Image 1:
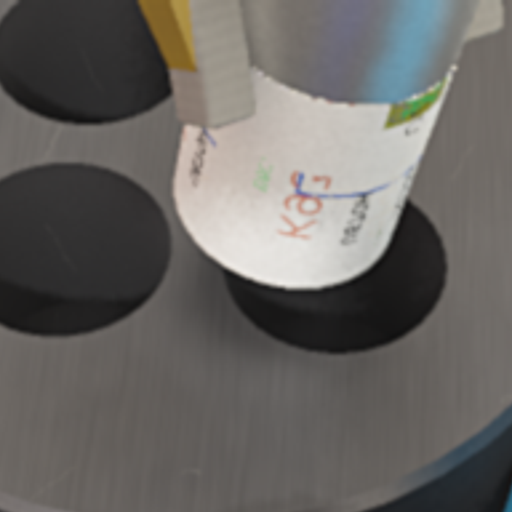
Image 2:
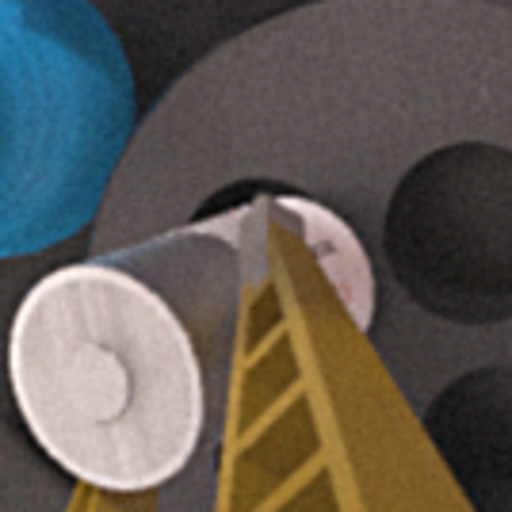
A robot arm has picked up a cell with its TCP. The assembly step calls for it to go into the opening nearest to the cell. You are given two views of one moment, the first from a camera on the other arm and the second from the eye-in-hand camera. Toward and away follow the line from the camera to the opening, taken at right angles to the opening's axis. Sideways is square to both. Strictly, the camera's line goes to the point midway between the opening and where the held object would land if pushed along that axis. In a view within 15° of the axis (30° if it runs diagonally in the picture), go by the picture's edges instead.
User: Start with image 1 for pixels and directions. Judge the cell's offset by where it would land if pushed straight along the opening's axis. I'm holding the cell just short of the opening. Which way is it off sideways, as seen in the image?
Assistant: Left.
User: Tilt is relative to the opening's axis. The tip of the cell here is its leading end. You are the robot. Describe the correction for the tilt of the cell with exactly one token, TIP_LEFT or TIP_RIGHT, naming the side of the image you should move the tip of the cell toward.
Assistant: TIP_RIGHT
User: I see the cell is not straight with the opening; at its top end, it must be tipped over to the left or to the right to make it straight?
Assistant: It must be tipped to the left.
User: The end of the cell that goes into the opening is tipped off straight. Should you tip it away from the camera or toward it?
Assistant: away
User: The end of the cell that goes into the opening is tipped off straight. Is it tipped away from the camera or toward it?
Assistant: toward
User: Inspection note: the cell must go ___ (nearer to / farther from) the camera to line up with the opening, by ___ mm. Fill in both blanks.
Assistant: Nearer to, 3.8 mm
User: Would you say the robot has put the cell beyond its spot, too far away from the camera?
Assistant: Yes
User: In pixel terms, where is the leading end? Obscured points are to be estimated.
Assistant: (284, 201)
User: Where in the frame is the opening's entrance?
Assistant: (334, 262)
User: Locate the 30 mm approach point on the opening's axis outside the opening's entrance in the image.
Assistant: (349, 111)
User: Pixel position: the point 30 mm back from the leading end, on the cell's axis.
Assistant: (331, 35)
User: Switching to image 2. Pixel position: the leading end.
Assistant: (291, 285)
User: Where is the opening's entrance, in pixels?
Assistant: (260, 264)
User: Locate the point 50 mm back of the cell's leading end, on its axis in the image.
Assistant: (143, 360)
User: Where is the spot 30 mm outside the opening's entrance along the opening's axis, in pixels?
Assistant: (204, 290)
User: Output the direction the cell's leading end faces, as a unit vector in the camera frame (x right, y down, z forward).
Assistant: [0.50, -0.14, 0.85]
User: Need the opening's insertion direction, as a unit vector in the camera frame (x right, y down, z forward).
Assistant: [0.36, -0.07, 0.93]
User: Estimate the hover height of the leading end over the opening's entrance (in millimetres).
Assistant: 8.3 mm
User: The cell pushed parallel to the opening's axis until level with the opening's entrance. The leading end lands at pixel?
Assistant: (304, 278)
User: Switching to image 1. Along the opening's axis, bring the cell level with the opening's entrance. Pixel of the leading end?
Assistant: (282, 239)
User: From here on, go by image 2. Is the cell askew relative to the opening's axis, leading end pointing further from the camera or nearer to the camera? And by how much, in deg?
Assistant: Nearer, 10 deg
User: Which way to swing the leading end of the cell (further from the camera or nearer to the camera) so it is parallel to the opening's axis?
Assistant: Further
